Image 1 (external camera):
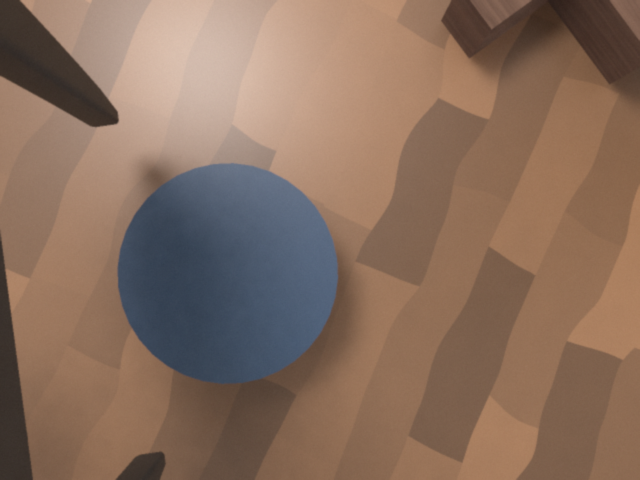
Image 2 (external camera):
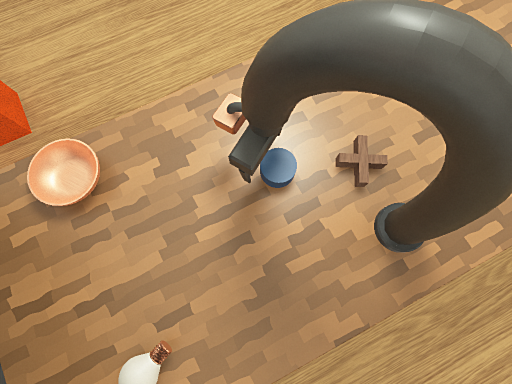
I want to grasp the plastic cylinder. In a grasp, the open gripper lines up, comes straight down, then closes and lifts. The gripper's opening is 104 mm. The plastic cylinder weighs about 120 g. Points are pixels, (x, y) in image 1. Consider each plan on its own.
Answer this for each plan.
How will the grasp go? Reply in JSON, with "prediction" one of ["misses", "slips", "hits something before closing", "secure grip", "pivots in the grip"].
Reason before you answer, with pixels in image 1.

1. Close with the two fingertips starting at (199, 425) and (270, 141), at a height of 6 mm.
Way in: clear.
The fingers overlap it by 30 mm from their tips.
Width at the pads: 67 mm
Once gripped, the pads press on it head-on.
Weight: about 120 g
Center of mass: (235, 271), 1 mm horizontally from the middle of where it's gripped
The pads can hold that.
Answer: {"prediction": "secure grip"}

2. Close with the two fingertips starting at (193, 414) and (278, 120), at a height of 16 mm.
Way in: clear.
The fingers overlap it by 21 mm from their tips.
Width at the pads: 67 mm
Once gripped, the pads press on it head-on.
Weight: about 120 g
Center of mass: (235, 271), 1 mm horizontally from the middle of where it's gripped
The pads can hold that.
Answer: {"prediction": "secure grip"}

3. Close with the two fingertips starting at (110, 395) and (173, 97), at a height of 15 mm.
Way in: clear.
The fingers overlap it by 22 mm from their tips.
They meet a corner or a slope.
That's too steep for friction to hold.
Answer: {"prediction": "slips"}
